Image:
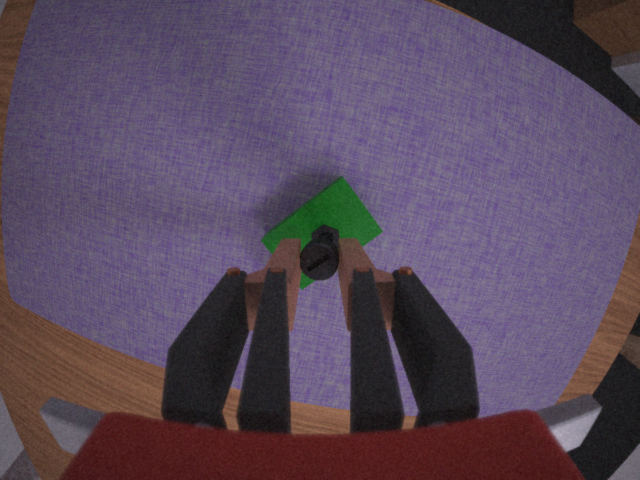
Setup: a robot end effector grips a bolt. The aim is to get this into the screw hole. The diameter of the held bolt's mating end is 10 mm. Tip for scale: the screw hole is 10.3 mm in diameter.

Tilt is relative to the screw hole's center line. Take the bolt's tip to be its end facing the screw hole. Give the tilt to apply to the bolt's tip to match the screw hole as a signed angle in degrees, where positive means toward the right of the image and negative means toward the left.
-7.9°
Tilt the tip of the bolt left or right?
Left
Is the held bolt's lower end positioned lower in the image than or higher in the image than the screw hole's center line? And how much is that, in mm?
1.7 mm higher
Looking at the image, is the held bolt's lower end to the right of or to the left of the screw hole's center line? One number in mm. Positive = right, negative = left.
+0.1
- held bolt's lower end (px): (326, 242)
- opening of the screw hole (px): (325, 240)
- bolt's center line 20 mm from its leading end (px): (322, 253)
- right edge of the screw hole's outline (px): (334, 240)
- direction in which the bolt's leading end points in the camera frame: [0.13, -0.27, 0.95]
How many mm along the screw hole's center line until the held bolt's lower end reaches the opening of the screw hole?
Can't tell exactly when looking along the axis: about 9 to 30 mm. A side view would help.
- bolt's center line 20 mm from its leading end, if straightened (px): (327, 253)
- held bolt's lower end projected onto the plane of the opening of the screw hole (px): (326, 237)
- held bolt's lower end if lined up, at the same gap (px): (326, 245)
